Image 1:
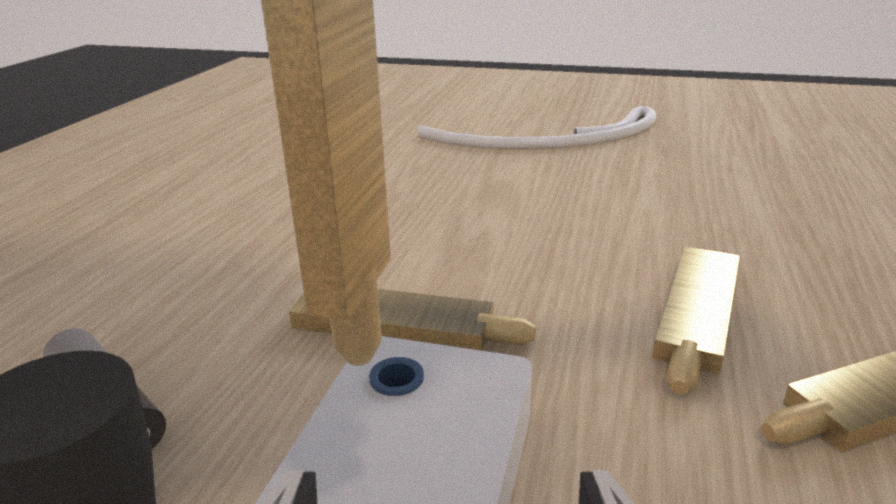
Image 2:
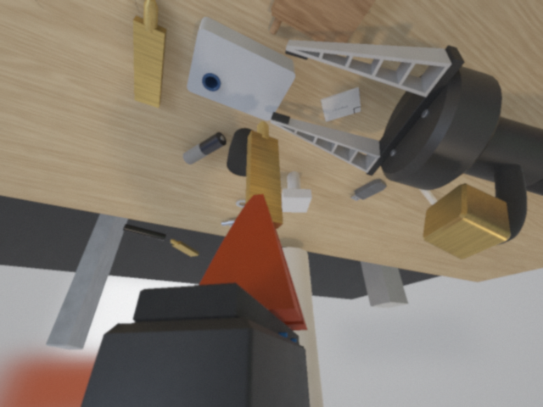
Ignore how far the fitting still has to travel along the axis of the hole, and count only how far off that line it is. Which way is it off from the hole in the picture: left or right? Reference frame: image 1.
Left

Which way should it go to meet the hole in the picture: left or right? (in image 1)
Right

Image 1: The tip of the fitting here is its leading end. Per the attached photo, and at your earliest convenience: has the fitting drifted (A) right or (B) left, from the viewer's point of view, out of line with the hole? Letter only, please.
B

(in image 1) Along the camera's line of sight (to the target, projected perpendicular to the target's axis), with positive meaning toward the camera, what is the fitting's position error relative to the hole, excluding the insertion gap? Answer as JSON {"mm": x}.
{"mm": 38}

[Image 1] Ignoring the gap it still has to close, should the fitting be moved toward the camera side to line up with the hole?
No

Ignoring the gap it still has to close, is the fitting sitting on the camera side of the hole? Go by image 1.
Yes
